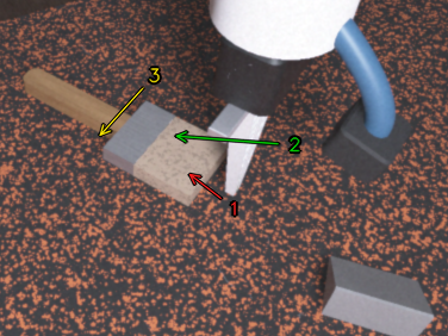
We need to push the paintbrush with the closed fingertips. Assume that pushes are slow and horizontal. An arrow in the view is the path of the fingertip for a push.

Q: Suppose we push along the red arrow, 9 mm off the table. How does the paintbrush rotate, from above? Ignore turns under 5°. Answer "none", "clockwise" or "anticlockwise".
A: none
